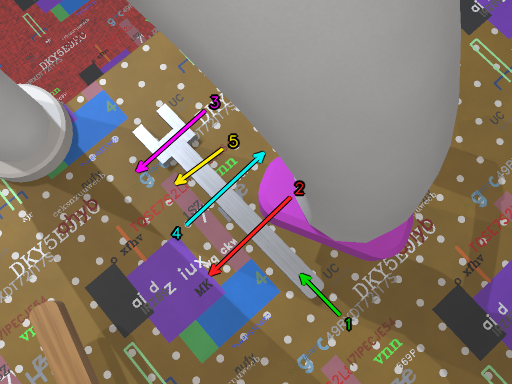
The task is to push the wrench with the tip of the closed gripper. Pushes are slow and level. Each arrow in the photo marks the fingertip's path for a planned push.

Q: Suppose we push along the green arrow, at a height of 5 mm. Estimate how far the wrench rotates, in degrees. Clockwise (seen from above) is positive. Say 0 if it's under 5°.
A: 0
